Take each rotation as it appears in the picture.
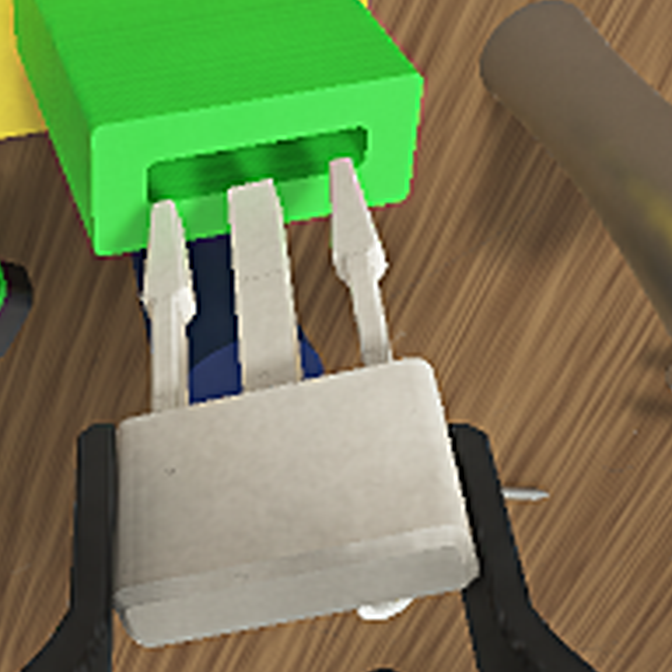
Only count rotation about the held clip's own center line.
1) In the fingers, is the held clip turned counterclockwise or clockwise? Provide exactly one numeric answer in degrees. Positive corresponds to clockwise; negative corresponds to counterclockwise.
-17
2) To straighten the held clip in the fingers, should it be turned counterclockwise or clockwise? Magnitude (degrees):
17 degrees clockwise
